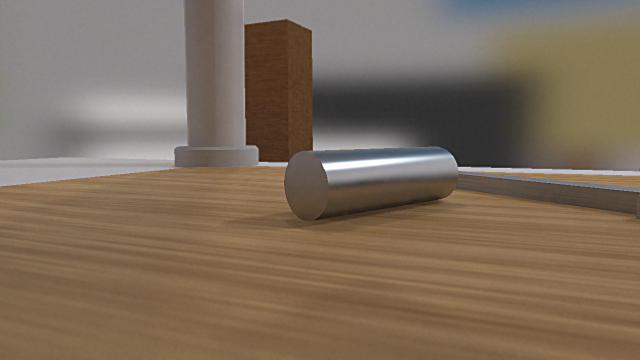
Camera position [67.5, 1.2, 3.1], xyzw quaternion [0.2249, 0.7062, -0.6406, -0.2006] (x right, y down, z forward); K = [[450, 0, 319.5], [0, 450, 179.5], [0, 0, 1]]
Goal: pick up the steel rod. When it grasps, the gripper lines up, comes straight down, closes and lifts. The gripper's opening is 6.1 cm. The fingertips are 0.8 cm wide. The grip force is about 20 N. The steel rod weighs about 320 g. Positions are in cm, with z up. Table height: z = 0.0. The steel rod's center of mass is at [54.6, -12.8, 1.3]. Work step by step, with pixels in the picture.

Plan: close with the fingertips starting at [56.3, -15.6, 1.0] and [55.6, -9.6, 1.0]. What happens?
Open fingertips: [309, 182] and [421, 195]
Their height above the table: 1.0 cm
Way in: clear.
The fingers overlap it by 1.6 cm from their tips.
Width at the pads: 2.5 cm
Once gripped, the pads press on it head-on.
Weight: about 320 g
Center of mass: [378, 178], 1.4 cm horizontally from the middle of where it's gripped
The pads can hold that.
Answer: It's held firmly, and lifts cleanly.
